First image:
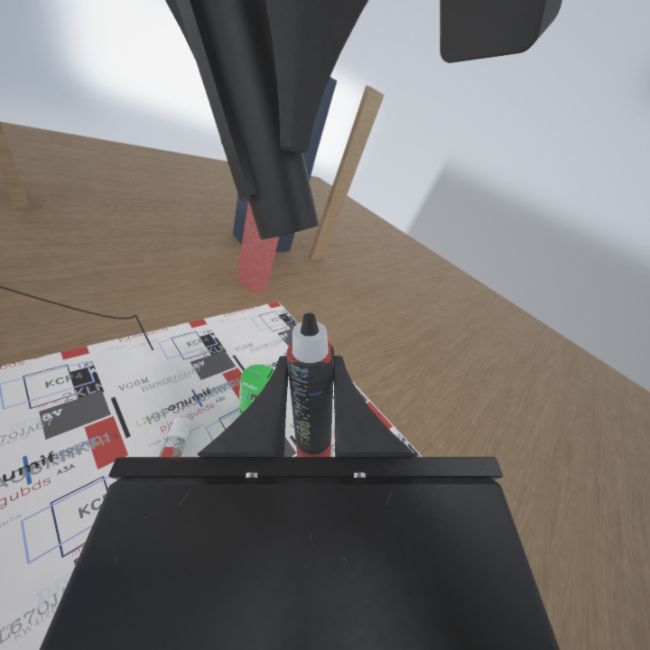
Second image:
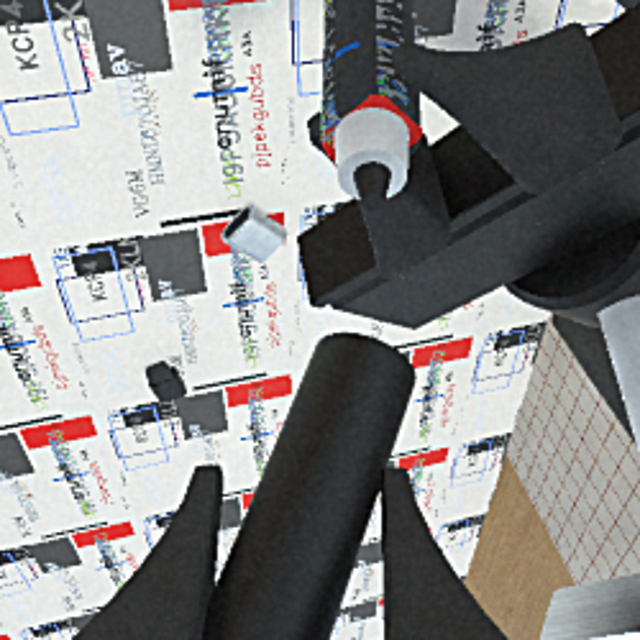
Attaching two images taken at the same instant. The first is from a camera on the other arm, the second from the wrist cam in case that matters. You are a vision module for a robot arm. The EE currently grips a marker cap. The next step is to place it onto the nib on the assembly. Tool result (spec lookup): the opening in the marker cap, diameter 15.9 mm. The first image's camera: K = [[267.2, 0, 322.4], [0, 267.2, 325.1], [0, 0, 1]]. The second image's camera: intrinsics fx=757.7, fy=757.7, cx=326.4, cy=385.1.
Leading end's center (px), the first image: x=289, y=232
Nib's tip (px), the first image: x=309, y=316
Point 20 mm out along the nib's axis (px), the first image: x=307, y=268
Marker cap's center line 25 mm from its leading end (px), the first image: x=265, y=139
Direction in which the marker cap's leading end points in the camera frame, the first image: [0.23, 0.90, 0.37]
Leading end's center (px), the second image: x=365, y=363
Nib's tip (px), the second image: x=372, y=203
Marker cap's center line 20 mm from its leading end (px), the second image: x=328, y=461
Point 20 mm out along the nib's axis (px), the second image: x=374, y=286
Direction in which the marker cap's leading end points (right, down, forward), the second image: [0.33, -0.83, 0.46]
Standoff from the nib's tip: 32.9 mm
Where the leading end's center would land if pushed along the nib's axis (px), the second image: x=363, y=222
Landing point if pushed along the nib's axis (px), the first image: x=296, y=320
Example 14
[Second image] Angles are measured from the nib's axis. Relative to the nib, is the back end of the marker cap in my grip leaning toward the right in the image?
No
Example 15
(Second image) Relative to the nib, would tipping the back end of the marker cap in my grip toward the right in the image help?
Yes
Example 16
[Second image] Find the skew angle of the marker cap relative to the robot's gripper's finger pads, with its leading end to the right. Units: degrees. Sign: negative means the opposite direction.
18
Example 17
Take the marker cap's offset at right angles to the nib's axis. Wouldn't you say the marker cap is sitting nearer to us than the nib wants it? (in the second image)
No
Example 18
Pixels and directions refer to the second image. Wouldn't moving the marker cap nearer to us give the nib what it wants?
Yes
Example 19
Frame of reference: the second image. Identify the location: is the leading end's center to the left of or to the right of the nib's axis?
Left
